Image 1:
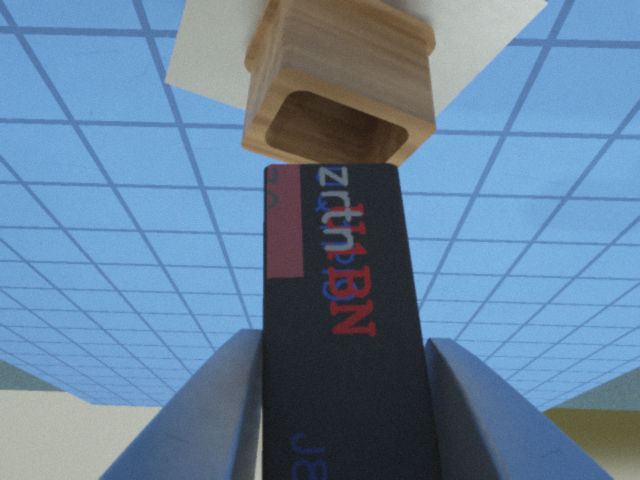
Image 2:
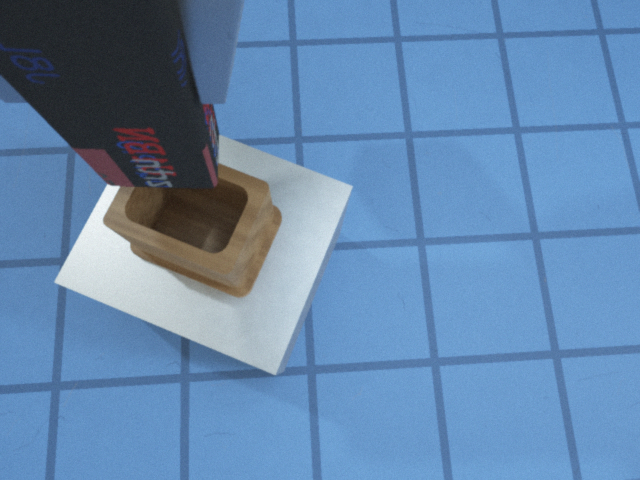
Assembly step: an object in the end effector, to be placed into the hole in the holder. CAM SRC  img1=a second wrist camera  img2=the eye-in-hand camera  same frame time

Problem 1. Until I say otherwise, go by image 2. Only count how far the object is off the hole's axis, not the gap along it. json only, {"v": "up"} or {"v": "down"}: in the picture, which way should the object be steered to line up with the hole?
{"v": "down"}
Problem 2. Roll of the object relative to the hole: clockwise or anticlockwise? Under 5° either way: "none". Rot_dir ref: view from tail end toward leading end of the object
Anticlockwise
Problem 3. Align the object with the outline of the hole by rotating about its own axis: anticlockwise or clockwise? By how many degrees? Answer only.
Clockwise, 23°
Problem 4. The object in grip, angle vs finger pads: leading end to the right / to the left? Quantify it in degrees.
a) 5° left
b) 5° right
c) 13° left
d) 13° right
a
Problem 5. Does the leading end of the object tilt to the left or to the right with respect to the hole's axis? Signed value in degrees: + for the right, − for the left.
-5
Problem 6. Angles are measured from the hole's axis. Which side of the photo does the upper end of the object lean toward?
The right.
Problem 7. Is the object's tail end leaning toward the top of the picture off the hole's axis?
No
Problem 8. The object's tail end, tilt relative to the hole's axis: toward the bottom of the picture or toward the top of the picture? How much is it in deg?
Down, 2°
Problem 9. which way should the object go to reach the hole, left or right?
right
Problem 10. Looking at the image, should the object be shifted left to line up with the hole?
No
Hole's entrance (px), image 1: x=335, y=137
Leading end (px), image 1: x=328, y=184
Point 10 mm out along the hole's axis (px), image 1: x=335, y=175
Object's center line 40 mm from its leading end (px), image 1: x=343, y=406
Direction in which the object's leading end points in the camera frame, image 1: [-0.05, -0.89, 0.46]
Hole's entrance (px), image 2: x=186, y=203
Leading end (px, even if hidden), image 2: x=164, y=156
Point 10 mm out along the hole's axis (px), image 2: x=176, y=190
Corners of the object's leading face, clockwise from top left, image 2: x=113, y=126, x=216, y=130, x=214, y=186, x=108, y=184
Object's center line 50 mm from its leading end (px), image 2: x=84, y=8
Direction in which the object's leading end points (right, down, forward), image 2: [-0.11, 0.21, 0.97]
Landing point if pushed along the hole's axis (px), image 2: x=182, y=182
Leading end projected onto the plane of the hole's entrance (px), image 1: x=330, y=119
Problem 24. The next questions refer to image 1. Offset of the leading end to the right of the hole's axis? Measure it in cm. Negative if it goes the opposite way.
-0.12
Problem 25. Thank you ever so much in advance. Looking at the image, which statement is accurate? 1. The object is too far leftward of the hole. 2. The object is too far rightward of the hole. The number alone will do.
1
